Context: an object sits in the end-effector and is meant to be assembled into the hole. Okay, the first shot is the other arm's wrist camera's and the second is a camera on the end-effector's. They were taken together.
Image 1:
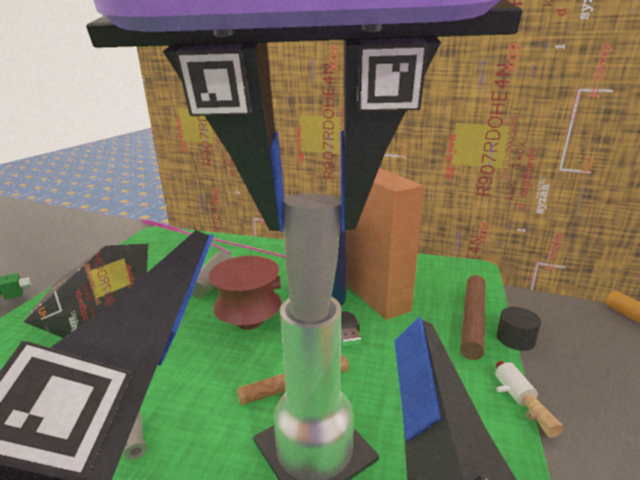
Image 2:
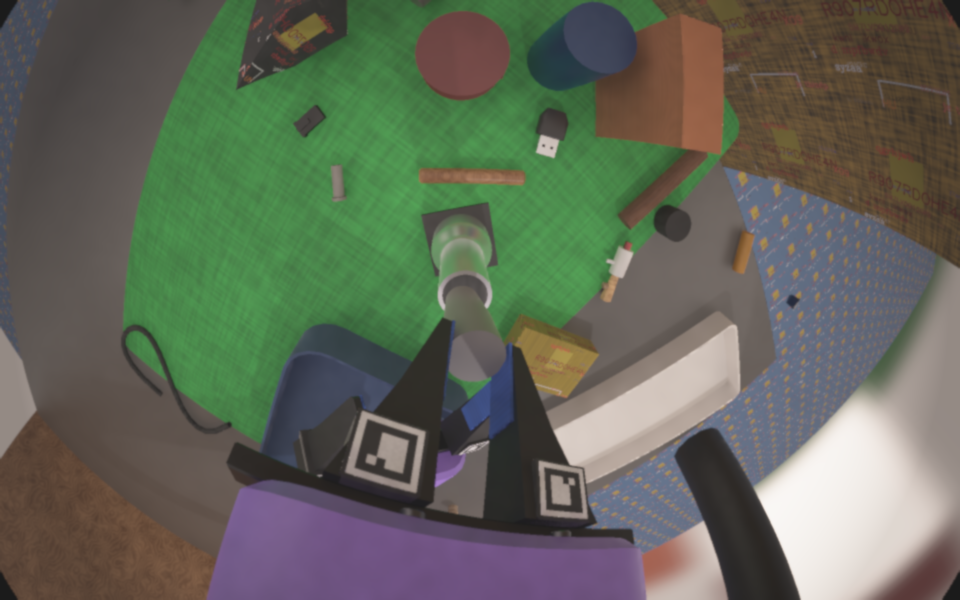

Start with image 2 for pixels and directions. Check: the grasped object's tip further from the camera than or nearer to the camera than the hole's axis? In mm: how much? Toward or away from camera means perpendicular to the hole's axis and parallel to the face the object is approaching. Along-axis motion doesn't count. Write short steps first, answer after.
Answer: Image 2: tip at (461, 301), hole at (465, 295)
Image 1: tip at (309, 311), hole at (310, 309)
Let g be the gap along the axis, d the offset away from image 2's camera, and s the offset to the right in image 2
s ≈ -1.5 mm
In image 2 it looks 2.3 mm out along the axis: 0.46 g + 0.89 d + 0.01 s = 2.3
In image 1 it looks -0.9 mm out along the axis: 0.82 g - 0.51 d + 0.25 s = -0.9
Solving: g = 0.7 mm, d = 2.2 mm
Answer: 2.2 mm further

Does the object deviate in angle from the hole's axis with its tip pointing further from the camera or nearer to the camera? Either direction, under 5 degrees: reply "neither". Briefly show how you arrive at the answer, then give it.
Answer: If it were straight, the object would be seen about 28° from end-on
It's seen about 26° from end-on
Its tail end leans 28 - 26 = 2° nearer to the camera, so its tip points further from the camera
Answer: neither

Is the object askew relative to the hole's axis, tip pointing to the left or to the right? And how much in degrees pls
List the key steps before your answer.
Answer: Tip at (461, 301)
30 mm back along its center line: (470, 335)
If it were straight, that would be at (464, 339)
The difference has a component of 6.3 px to the right
At about 2.71 px/mm, that's 6.3 / 2.71 = 2.3 mm
Its tail end leans asin(2.3 / 30) = 4° that way, so its tip points to the left
Answer: 4 degrees left

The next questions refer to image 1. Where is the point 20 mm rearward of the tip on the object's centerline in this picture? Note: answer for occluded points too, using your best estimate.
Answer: (310, 264)

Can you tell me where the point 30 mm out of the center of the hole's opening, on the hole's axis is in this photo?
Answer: (308, 240)

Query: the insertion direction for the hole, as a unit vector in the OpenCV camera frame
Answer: [0.01, 0.90, 0.43]

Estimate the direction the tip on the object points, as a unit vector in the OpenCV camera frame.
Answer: [-0.03, 0.93, 0.36]

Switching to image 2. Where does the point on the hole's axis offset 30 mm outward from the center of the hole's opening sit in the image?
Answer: (468, 332)

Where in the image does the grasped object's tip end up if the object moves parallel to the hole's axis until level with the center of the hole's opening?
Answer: (461, 300)

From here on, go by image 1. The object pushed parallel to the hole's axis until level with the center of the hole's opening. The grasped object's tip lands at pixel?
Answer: (309, 312)
